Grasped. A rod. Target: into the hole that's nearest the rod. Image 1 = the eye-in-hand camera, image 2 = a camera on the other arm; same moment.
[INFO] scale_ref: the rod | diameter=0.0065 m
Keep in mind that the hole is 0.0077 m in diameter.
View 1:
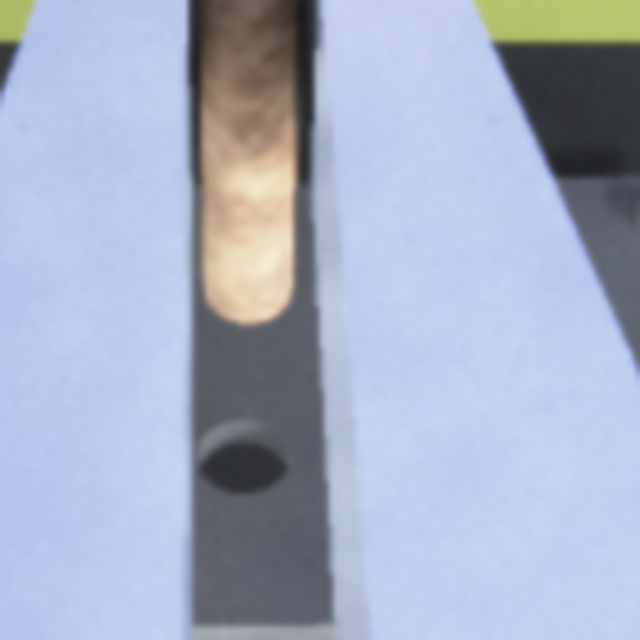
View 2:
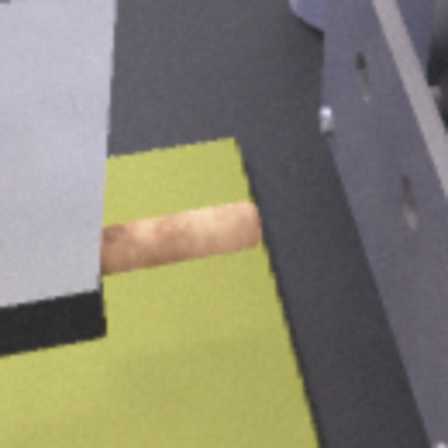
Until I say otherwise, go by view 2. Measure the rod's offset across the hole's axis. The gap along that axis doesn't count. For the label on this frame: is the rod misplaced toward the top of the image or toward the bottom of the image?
Top
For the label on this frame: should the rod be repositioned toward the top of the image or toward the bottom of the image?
Bottom
